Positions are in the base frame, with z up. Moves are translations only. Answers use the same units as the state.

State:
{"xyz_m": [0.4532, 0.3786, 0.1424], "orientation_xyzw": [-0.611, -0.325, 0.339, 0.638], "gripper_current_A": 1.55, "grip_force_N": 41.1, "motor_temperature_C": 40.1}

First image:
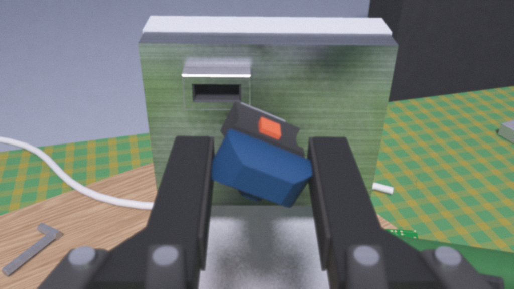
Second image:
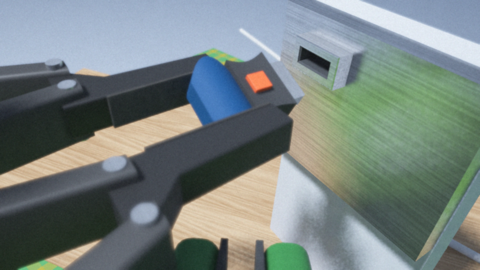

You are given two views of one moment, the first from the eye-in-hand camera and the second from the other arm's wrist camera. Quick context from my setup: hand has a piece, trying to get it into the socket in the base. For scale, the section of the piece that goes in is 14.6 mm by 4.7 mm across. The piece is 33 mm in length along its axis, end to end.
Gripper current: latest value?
1.55 A
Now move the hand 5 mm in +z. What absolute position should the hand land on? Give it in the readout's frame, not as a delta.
[0.4532, 0.3786, 0.1474]
